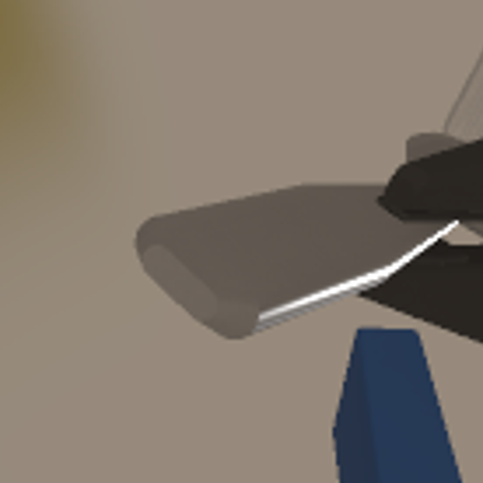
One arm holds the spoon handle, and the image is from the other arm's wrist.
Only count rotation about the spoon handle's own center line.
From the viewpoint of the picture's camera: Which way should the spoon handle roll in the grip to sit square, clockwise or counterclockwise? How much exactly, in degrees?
12° counterclockwise
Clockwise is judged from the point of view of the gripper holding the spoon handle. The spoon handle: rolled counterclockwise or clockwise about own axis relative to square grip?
counterclockwise
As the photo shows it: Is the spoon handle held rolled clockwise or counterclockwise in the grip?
clockwise
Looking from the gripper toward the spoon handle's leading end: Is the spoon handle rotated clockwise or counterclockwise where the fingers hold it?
counterclockwise
